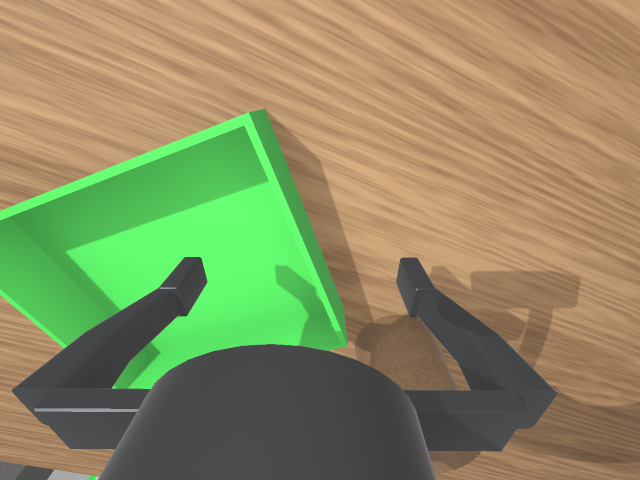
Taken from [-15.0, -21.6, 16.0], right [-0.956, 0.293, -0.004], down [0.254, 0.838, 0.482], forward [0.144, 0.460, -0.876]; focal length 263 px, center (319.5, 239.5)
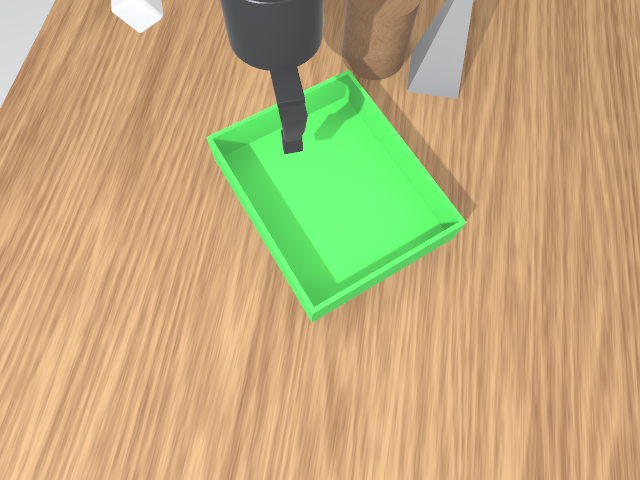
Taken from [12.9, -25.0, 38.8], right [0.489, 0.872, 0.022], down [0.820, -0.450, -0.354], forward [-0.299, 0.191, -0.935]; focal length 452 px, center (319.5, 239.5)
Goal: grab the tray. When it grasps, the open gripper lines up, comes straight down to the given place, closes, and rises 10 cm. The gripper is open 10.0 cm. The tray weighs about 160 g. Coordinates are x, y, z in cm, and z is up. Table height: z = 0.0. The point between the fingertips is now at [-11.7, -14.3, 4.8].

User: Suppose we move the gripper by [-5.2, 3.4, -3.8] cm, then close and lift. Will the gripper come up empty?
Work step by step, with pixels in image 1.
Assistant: Open fingertips: [320, 258] and [467, 259]
Their height above the table: 1.0 cm
Way in: a finger hits the tray at [319, 292].
Answer: Yes.

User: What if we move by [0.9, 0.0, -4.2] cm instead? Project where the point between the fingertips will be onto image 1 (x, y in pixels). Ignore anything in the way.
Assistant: [292, 237]

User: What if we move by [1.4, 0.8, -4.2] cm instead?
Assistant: [289, 248]

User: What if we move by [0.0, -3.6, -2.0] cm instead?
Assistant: [281, 194]

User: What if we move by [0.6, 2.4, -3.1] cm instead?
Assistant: [308, 273]

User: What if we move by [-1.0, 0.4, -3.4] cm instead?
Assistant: [321, 240]

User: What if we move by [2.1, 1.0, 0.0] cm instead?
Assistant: [271, 294]
